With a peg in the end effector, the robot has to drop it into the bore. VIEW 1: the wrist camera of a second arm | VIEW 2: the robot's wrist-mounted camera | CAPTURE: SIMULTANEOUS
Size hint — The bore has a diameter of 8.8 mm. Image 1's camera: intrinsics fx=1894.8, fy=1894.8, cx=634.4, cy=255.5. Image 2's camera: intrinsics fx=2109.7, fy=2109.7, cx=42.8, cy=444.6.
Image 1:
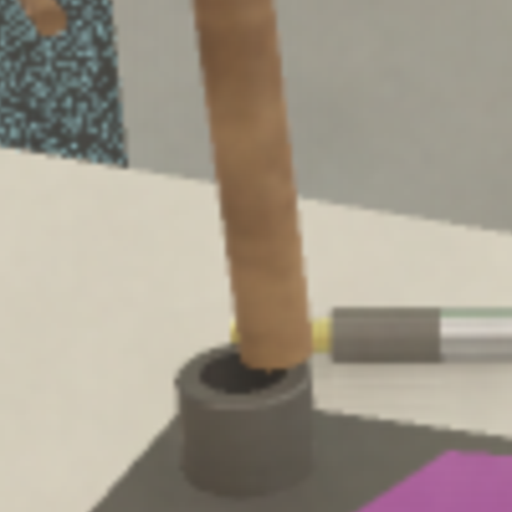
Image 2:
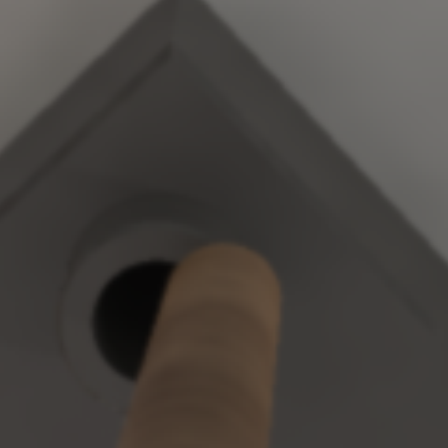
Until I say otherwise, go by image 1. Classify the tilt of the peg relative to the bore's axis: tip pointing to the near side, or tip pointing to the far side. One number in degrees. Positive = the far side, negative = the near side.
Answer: 1
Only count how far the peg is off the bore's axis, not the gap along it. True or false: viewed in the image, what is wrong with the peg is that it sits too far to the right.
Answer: True
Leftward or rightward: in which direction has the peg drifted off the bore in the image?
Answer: Rightward
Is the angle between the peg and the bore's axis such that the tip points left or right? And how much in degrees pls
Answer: right, 3°
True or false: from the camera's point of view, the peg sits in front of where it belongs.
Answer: False
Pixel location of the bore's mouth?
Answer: [243, 372]
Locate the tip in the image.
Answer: [277, 351]
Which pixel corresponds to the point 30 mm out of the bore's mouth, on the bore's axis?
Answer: [223, 97]
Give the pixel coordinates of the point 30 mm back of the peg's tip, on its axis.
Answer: [243, 82]
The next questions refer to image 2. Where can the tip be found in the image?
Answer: [223, 299]
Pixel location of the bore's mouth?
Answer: [156, 323]
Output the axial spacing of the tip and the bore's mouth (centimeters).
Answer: 0.03 cm
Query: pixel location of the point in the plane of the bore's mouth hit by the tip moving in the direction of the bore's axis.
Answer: [223, 298]
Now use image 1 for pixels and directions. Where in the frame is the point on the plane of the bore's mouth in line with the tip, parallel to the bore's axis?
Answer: [277, 354]
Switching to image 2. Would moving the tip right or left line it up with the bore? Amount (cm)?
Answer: left, 0.45 cm
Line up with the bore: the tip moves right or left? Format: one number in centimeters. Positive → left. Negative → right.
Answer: 0.45
